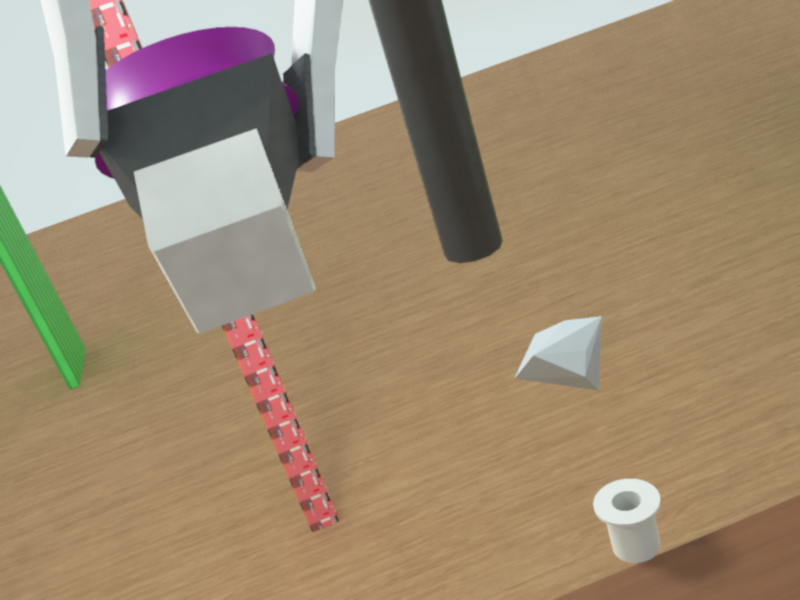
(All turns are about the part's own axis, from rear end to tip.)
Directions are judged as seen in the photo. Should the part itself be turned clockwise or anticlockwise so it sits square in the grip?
clockwise
